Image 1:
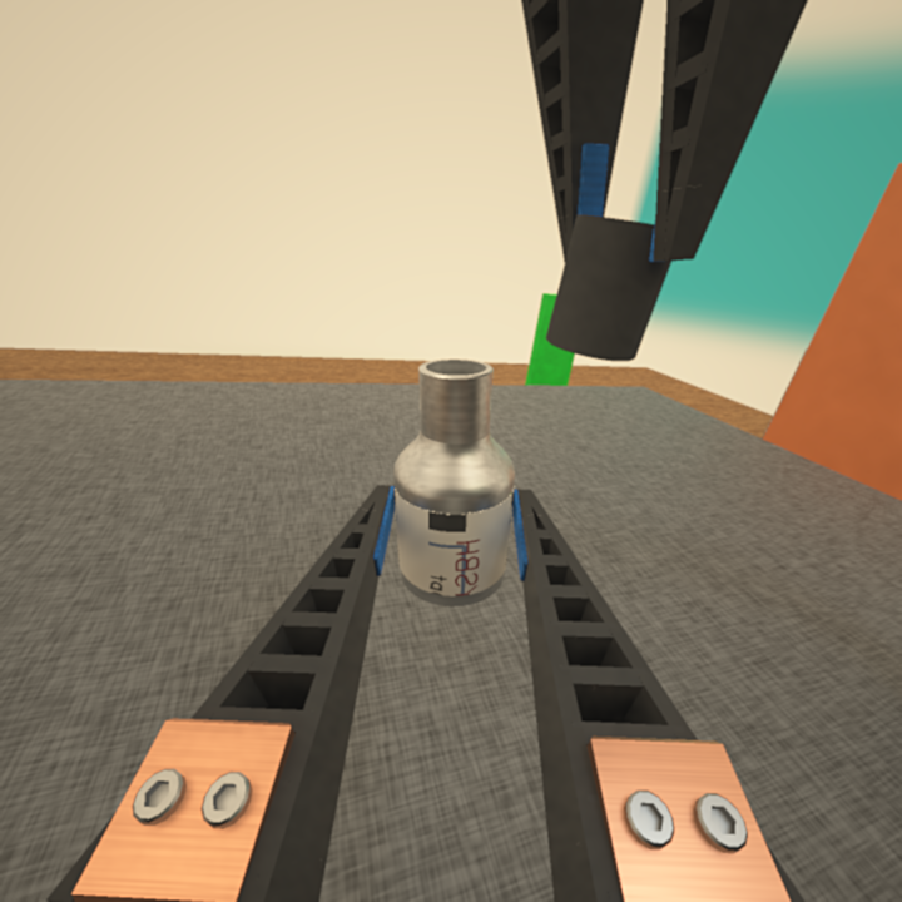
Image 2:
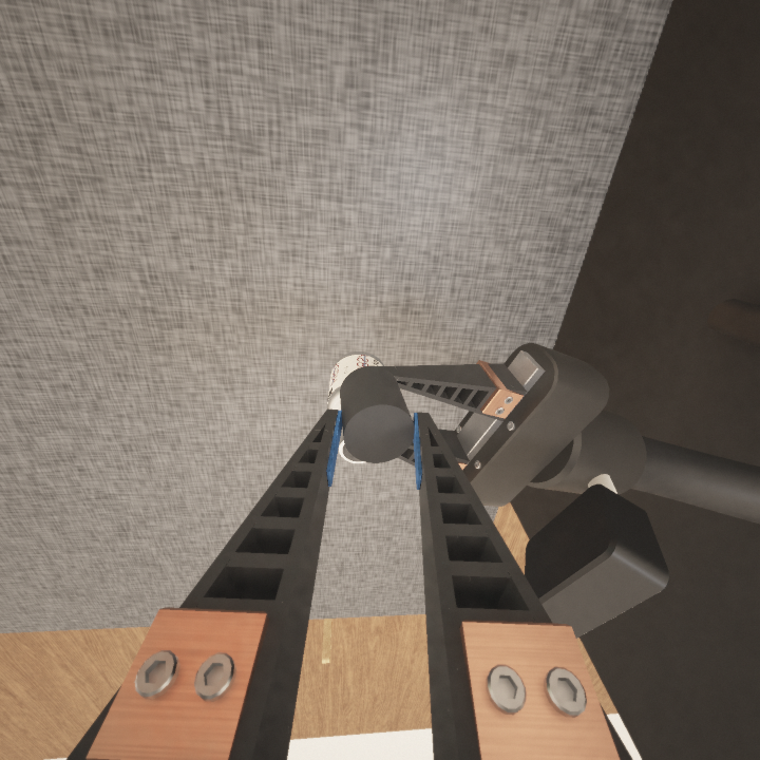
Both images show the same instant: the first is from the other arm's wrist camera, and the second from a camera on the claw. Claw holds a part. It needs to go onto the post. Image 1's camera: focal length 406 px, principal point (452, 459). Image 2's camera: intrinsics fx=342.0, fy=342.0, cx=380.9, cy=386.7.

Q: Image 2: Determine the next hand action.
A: Tilt the part's tail end 5° to the left and 6° further from the camera, pivoting on its leading end. Move the part 4.7 mm to the left and 33.9 mm further from the camera. Then slide it straight on.
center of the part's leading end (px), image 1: (589, 347)
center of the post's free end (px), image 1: (456, 367)
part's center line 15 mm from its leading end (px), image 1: (609, 283)
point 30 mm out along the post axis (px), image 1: (458, 219)
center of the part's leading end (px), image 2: (369, 392)
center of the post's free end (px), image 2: (358, 450)
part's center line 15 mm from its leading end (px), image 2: (374, 414)
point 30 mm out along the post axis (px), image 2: (358, 509)
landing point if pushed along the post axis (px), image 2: (369, 387)
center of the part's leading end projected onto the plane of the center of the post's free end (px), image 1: (587, 360)

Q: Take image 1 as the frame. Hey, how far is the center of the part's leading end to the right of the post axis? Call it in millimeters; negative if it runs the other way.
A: 31.4

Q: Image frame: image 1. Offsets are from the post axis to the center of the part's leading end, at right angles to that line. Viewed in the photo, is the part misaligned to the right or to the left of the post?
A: Right
